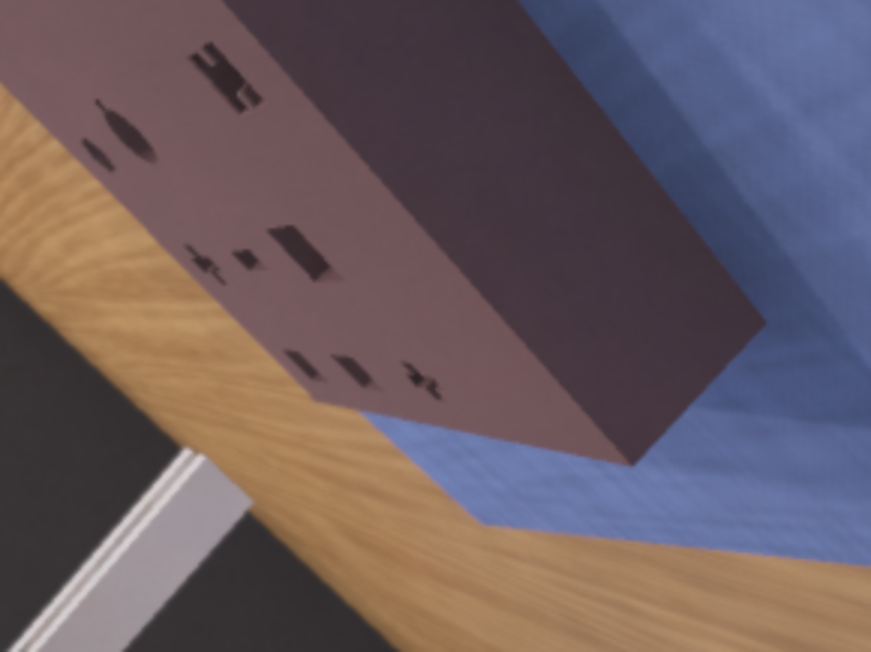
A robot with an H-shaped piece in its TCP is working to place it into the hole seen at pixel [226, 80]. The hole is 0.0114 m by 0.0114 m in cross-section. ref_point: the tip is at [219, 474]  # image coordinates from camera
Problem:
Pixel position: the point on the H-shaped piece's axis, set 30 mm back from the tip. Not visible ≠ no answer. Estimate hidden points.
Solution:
[85, 627]

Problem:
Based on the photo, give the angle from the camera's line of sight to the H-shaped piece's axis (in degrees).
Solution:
84°

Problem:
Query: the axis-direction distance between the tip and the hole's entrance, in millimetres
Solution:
44 mm

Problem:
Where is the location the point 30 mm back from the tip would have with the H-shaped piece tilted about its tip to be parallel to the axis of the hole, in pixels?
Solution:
[85, 627]

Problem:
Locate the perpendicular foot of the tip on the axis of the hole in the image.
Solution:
[30, 315]

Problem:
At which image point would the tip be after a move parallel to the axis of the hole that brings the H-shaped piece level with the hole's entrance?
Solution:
[427, 236]

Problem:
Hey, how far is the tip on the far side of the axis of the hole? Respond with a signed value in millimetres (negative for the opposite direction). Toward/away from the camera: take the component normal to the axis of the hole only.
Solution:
-10

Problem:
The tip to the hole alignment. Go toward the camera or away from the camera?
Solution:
Away

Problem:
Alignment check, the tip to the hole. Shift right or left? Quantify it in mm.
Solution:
Left, 37 mm

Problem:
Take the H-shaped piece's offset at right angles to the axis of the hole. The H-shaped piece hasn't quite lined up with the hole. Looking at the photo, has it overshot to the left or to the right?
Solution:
It has overshot to the right.

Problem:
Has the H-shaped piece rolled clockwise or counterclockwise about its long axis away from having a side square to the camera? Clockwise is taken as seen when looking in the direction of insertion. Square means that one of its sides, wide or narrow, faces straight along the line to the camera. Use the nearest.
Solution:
Clockwise

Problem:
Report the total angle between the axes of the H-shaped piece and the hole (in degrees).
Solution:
0°
